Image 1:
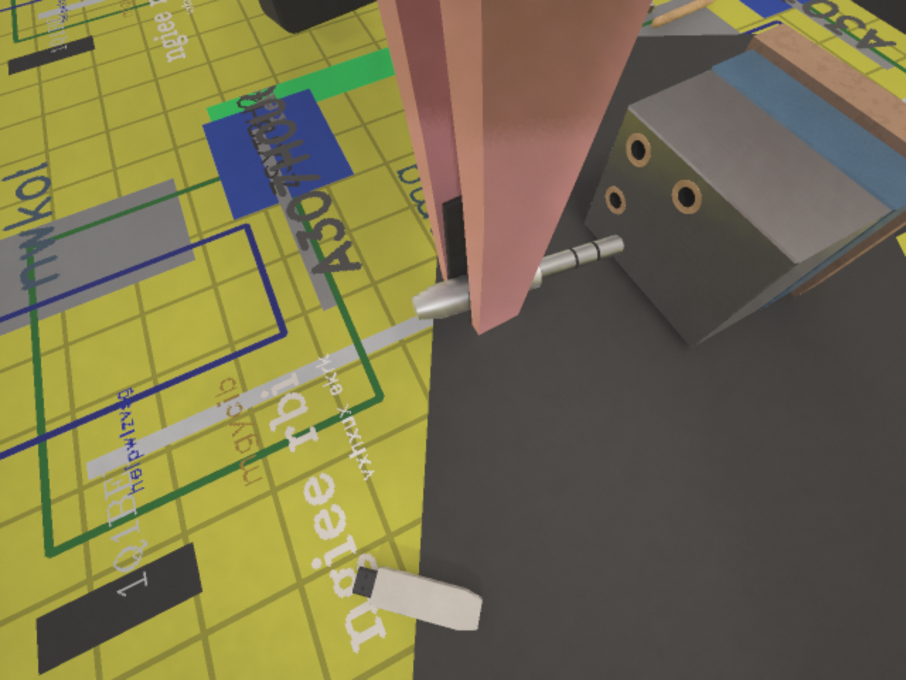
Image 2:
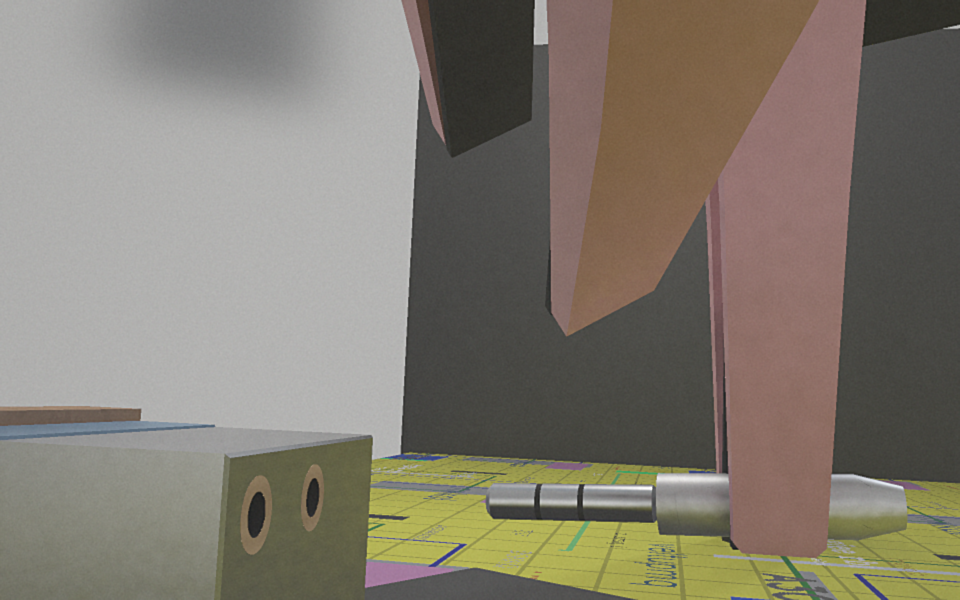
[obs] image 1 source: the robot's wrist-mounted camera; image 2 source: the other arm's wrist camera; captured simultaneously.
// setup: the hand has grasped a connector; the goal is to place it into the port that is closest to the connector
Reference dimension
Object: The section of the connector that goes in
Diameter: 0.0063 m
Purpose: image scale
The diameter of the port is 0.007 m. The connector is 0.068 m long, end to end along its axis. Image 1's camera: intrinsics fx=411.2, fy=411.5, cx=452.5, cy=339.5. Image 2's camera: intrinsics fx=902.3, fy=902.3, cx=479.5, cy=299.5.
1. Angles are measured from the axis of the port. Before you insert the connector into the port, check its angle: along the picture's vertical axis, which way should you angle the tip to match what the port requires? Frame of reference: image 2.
Up

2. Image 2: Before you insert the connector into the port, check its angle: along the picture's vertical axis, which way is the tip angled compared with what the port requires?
Down

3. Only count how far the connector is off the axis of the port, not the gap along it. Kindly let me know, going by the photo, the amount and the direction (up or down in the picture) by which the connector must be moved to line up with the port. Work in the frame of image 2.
Down, 1.3 mm

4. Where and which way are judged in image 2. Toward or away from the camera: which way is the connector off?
Away from the camera

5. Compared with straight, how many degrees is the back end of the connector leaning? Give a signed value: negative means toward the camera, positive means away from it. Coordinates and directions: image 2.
-8°

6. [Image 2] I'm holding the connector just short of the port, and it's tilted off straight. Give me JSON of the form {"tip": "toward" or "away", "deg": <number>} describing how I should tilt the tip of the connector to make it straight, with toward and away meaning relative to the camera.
{"tip": "toward", "deg": 8}

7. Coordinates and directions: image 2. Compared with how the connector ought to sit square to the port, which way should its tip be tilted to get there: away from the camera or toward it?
Toward it
